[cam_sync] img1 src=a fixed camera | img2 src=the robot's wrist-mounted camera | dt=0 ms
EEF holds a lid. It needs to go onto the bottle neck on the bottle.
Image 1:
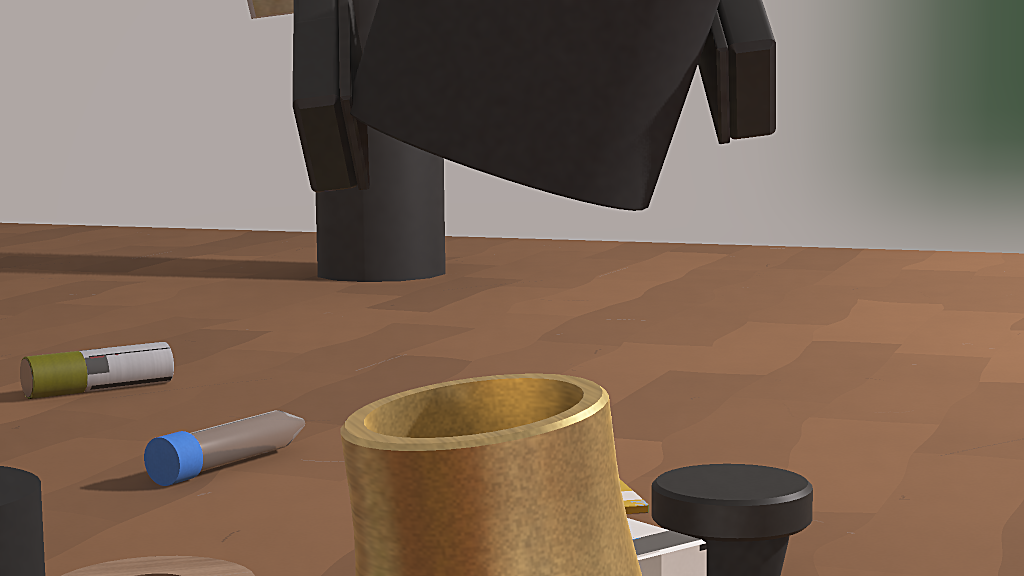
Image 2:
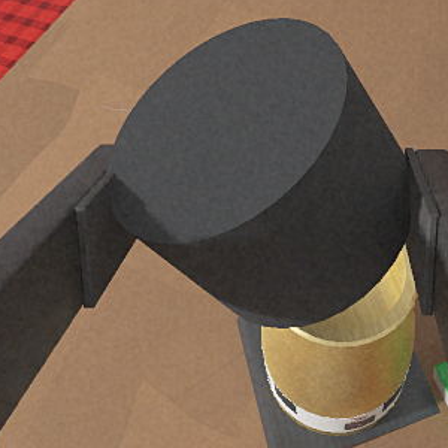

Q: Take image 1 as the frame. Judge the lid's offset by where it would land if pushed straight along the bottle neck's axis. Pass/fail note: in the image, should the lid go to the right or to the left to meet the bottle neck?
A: To the left
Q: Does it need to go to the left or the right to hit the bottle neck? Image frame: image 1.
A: left
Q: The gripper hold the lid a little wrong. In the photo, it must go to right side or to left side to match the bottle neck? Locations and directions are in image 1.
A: Left side
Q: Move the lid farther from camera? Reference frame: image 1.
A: No
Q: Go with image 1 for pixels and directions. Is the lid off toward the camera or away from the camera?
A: away from the camera
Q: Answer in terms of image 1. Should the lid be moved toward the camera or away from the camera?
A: toward the camera
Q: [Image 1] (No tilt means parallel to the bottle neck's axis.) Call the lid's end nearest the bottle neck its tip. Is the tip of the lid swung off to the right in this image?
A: No.
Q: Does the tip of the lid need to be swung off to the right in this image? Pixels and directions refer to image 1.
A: Yes.
